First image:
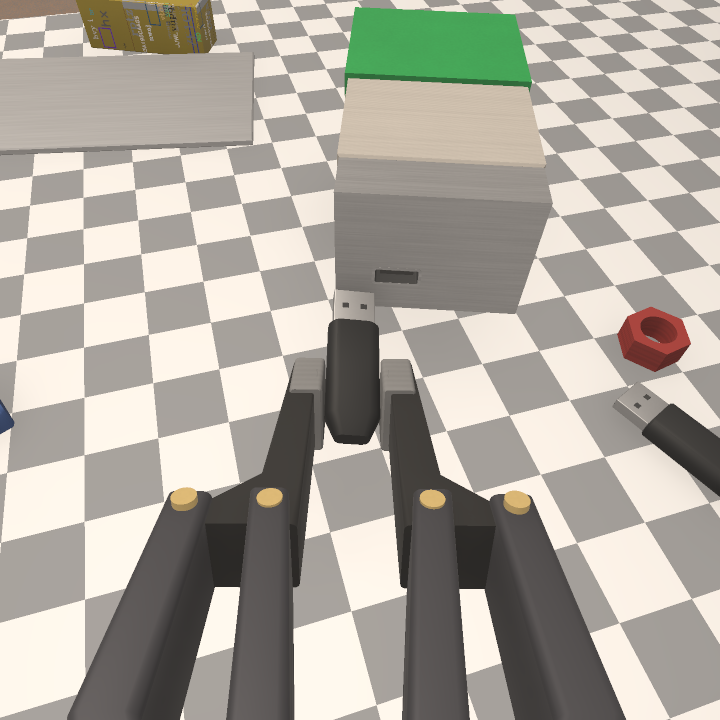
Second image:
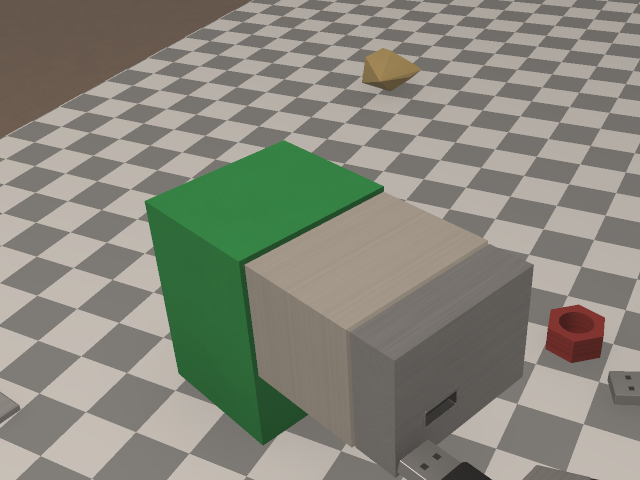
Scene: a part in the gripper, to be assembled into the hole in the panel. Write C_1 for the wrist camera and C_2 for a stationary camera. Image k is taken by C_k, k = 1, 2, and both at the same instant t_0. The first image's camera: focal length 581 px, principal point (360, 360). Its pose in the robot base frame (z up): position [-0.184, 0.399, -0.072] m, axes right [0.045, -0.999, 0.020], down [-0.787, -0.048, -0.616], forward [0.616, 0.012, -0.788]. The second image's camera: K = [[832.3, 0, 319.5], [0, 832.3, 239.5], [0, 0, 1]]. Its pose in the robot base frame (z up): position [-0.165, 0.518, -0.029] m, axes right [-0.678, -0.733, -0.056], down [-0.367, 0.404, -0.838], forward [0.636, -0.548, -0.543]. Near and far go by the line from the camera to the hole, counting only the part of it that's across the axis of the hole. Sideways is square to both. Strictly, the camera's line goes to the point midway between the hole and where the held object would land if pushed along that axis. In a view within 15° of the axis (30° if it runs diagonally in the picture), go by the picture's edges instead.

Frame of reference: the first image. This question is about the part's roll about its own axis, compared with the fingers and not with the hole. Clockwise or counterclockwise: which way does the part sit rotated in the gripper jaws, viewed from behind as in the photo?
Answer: Clockwise

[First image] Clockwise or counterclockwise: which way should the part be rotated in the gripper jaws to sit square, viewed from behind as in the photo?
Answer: Counterclockwise

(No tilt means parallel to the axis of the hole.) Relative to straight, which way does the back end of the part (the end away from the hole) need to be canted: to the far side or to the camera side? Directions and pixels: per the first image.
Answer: Camera side

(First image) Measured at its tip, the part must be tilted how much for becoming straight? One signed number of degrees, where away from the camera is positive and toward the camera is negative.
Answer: +5°

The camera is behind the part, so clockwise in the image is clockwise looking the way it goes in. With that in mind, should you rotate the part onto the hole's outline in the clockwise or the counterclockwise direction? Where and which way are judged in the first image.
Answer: Rotate it in the counterclockwise direction.

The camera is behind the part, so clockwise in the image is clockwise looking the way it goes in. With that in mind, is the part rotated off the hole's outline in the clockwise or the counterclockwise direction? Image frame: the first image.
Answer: It's rotated off in the clockwise direction.

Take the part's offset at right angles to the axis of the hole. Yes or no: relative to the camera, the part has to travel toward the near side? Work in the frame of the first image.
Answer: Yes

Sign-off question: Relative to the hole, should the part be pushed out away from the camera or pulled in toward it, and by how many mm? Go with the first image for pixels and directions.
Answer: In toward the camera, 8 mm

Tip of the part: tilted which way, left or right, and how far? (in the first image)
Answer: 3° to the left

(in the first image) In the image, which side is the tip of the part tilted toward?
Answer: Left

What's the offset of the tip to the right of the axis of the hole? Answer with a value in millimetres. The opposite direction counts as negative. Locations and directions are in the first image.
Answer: -12

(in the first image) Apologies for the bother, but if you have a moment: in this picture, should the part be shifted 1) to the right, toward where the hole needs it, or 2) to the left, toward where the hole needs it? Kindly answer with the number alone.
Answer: 1
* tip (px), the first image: (353, 295)
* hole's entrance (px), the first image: (396, 276)
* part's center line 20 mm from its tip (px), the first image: (353, 351)
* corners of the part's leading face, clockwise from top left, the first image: (334, 288), (374, 292), (372, 301), (333, 298)
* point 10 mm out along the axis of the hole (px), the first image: (395, 301)
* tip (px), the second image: (412, 455)
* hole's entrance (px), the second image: (441, 408)
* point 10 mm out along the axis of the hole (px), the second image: (470, 428)
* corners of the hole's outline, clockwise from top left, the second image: (425, 413), (456, 390), (456, 403), (425, 427)
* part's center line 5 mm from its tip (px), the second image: (427, 466)
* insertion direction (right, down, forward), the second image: [-0.67, -0.37, 0.64]
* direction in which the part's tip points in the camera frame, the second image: [-0.71, -0.42, 0.56]
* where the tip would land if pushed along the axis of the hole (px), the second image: (409, 453)
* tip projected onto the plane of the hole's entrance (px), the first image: (353, 293)

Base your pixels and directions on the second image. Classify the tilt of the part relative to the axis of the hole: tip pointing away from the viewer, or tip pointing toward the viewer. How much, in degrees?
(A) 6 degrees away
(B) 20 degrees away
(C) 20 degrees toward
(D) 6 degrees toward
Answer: D

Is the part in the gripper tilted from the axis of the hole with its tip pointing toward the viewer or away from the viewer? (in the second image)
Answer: toward
